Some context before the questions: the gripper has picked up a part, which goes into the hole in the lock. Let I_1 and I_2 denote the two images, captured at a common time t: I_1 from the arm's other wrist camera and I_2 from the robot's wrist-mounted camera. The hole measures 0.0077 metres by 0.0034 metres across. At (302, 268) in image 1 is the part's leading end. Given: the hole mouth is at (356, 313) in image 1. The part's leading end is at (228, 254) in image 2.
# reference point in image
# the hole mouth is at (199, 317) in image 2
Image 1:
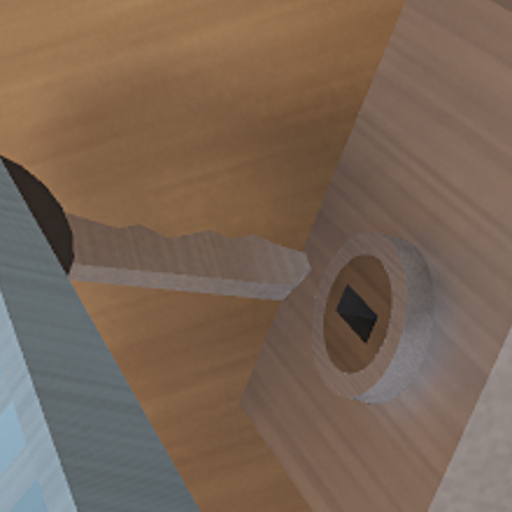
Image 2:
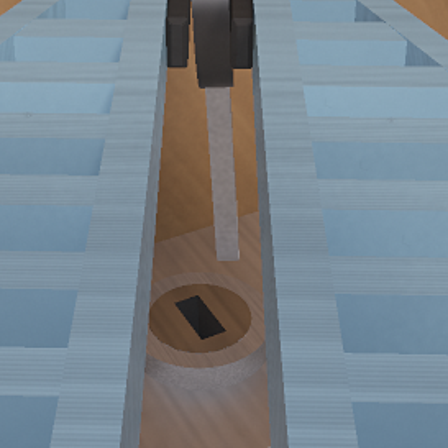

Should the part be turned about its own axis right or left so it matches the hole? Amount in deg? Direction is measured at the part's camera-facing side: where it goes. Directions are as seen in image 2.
28 degrees right
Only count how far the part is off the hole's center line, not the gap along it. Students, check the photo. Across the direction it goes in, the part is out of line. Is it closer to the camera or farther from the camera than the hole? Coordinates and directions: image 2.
Farther
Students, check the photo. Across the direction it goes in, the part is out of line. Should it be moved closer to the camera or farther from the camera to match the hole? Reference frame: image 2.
Closer
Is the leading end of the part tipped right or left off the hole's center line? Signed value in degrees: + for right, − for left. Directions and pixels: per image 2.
3
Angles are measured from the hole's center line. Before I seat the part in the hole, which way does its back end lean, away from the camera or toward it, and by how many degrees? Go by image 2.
Toward the camera, by 7 degrees.
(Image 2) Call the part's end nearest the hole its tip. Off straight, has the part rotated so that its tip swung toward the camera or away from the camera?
Away from the camera
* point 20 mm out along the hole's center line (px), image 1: (190, 272)
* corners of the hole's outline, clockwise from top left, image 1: (347, 283), (378, 316), (366, 344), (335, 310)
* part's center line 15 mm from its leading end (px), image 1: (175, 255)
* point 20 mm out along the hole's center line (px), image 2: (197, 179)
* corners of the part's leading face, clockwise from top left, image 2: (217, 249), (239, 248), (239, 260), (217, 261)
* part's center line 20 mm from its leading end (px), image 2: (220, 123)
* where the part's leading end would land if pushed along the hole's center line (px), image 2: (228, 311)
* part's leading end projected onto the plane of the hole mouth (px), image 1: (372, 286)
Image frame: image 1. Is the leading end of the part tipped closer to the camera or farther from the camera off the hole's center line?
farther
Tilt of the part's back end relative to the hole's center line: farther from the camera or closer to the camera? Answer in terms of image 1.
closer
